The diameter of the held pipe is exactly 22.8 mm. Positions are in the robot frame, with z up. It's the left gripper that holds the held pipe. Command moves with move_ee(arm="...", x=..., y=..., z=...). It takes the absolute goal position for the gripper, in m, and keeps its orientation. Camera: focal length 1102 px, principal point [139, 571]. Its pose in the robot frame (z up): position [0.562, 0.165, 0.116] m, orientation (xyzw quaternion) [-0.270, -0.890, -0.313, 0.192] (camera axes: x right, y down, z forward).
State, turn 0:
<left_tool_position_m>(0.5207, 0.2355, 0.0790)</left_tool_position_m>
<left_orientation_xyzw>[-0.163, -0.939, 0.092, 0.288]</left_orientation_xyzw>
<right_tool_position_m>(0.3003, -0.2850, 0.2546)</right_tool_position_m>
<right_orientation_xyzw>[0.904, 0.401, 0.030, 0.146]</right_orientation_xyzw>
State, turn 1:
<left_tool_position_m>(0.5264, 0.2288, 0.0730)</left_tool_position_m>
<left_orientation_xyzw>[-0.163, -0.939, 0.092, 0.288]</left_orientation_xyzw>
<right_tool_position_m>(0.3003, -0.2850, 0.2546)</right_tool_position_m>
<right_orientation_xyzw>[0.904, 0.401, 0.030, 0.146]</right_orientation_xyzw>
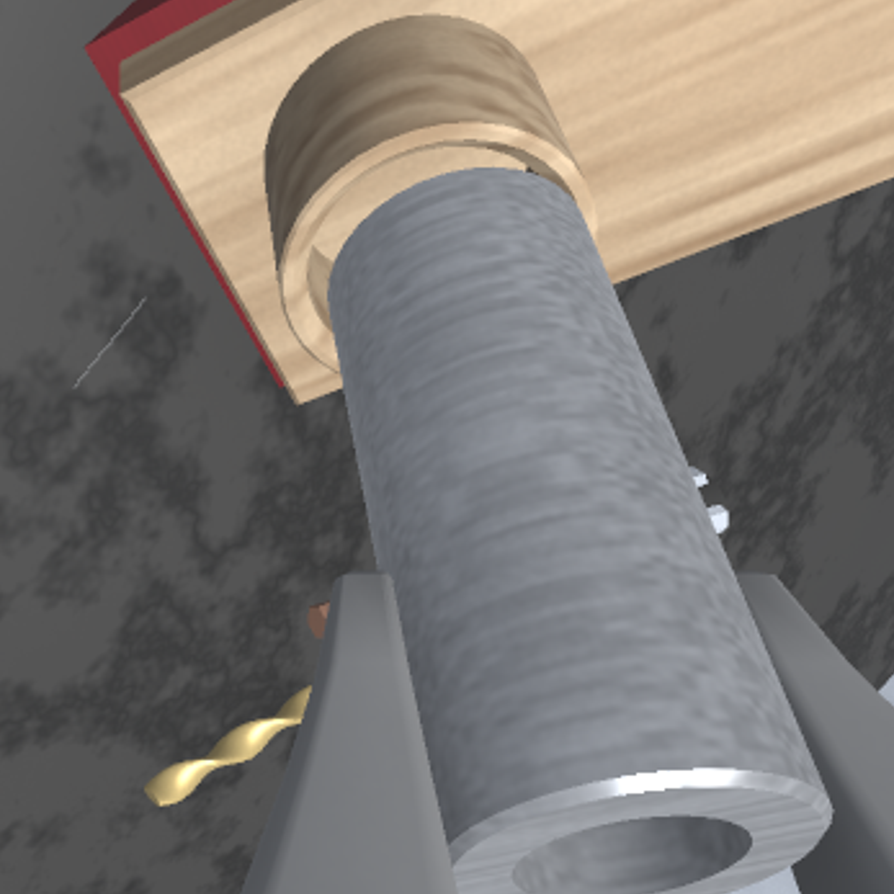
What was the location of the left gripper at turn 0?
(0.5207, 0.2355, 0.0790)
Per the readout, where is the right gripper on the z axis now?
0.2546
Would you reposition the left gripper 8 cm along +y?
move_ee(arm="left", x=0.5264, y=0.3088, z=0.0730)
